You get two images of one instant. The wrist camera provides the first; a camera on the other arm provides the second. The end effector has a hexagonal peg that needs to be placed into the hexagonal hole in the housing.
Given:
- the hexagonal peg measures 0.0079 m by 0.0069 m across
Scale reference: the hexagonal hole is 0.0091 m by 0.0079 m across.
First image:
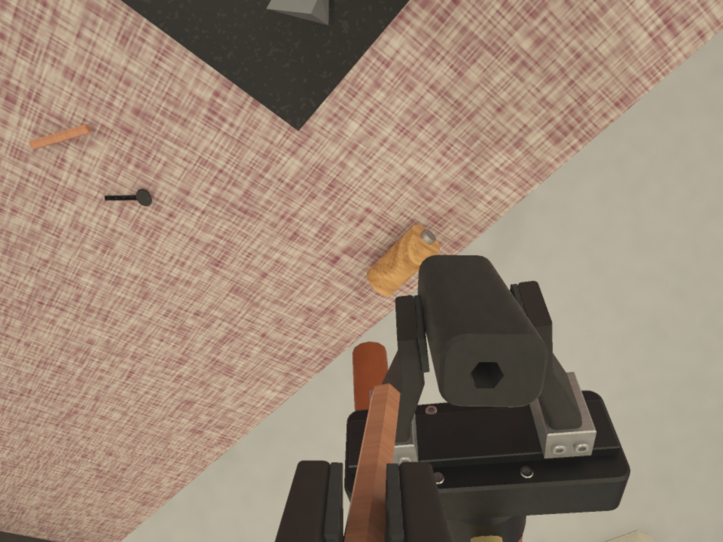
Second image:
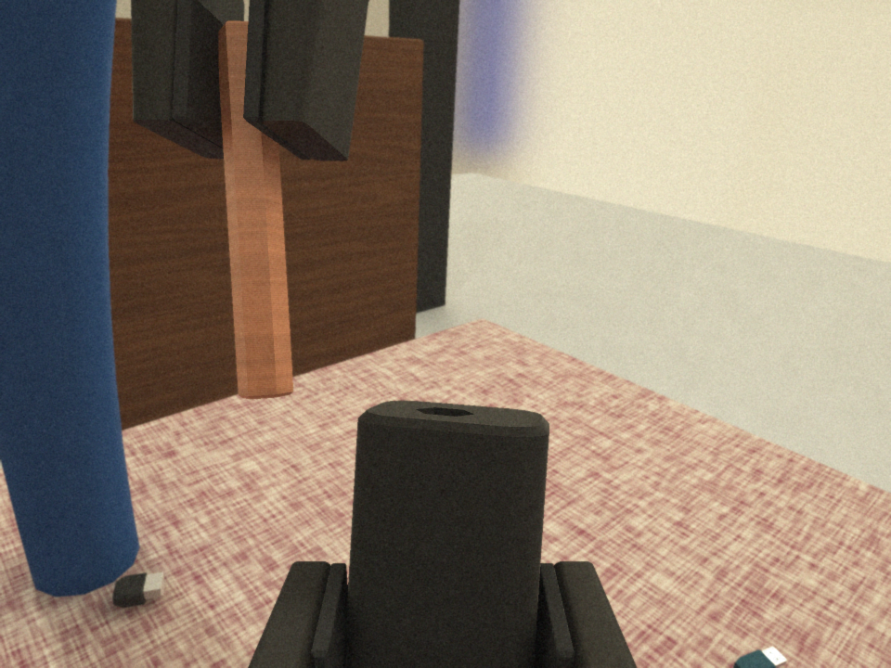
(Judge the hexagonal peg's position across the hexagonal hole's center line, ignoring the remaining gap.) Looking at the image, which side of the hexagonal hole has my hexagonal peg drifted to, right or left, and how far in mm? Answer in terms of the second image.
Left, 26 mm
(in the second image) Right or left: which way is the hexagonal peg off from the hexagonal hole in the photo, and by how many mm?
Left, 26 mm
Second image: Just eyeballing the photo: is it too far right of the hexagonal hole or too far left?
It's too far left.
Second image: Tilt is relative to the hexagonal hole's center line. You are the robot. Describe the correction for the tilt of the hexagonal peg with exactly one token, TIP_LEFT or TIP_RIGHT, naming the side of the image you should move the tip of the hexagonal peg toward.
TIP_LEFT
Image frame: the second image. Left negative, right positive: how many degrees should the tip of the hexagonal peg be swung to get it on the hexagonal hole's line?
-6.6°
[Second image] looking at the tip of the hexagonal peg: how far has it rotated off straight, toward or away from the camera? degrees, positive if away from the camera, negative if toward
-1.8°
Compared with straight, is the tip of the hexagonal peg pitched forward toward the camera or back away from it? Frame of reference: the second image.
The tip is pitched forward toward the camera.
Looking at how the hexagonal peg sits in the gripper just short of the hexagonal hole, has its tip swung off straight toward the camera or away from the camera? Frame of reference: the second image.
Its tip has swung 1.8° toward the camera.
